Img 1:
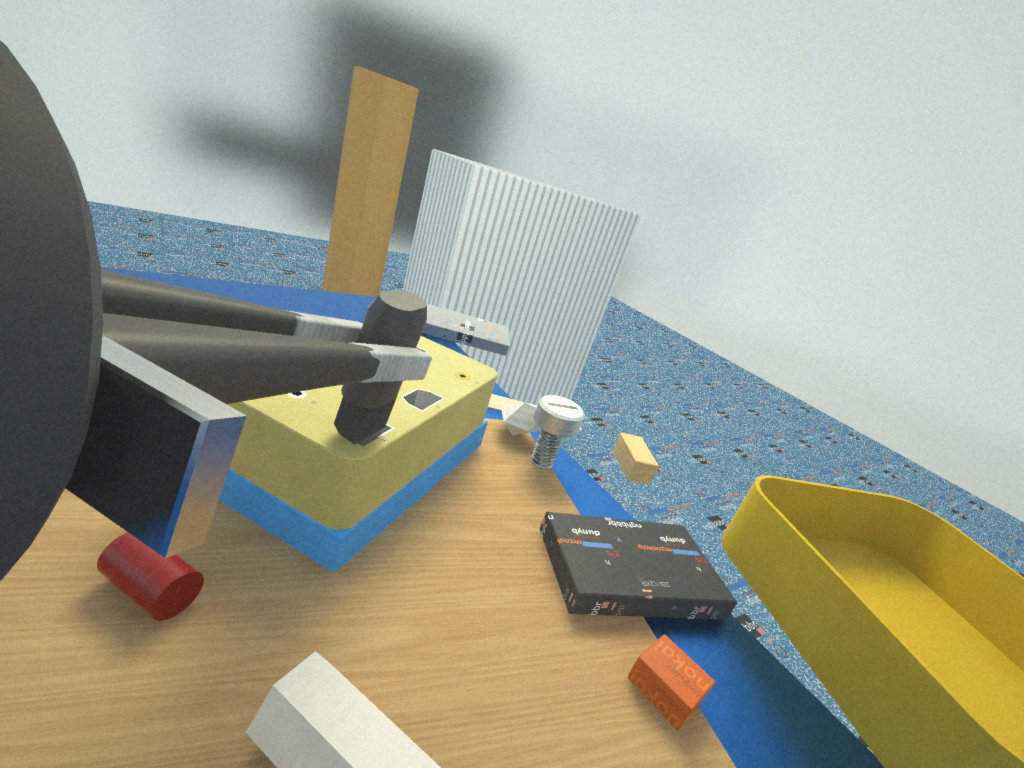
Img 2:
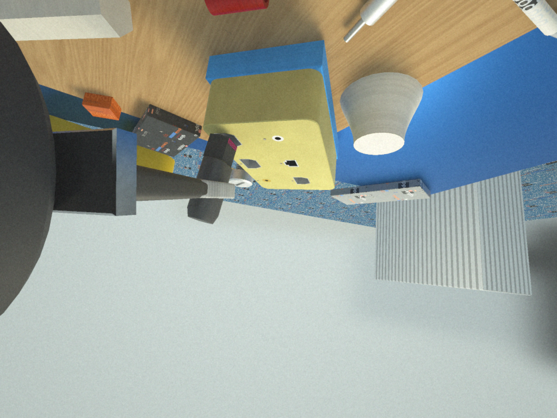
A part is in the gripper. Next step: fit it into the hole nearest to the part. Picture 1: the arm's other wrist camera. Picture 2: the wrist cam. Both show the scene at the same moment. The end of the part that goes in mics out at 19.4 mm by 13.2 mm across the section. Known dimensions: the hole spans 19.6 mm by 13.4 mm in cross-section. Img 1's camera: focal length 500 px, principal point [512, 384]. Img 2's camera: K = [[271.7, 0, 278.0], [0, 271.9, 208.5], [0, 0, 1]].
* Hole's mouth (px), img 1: [365, 429]
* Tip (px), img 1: [357, 427]
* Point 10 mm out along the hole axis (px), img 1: [369, 408]
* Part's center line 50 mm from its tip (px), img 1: [396, 319]
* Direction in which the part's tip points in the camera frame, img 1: [-0.41, 0.81, 0.43]
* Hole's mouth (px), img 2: [229, 140]
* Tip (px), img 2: [225, 140]
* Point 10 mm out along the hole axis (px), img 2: [227, 153]
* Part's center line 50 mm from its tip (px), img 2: [204, 208]
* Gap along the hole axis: 3.4 mm
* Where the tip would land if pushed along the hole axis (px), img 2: [225, 136]
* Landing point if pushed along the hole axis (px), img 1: [356, 434]

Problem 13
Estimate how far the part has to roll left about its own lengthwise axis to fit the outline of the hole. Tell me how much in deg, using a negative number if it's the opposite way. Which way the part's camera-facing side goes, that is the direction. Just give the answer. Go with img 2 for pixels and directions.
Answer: 0

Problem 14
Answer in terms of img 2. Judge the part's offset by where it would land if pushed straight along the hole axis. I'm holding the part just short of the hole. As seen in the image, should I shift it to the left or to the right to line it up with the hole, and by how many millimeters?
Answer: To the right, 2.8 mm

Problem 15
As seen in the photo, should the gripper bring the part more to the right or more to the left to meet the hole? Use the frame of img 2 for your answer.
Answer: It should bring it more to the right.

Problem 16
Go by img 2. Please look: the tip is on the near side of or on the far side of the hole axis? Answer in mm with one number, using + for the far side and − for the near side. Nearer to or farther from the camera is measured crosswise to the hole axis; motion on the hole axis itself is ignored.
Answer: -4.9

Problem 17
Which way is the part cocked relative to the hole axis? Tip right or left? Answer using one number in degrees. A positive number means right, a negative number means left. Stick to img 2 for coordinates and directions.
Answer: 7

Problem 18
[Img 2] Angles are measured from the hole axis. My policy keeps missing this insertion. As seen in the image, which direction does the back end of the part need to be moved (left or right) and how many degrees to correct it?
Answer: Right, 7 degrees

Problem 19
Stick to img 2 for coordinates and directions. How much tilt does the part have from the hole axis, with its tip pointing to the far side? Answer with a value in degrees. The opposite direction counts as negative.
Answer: -4
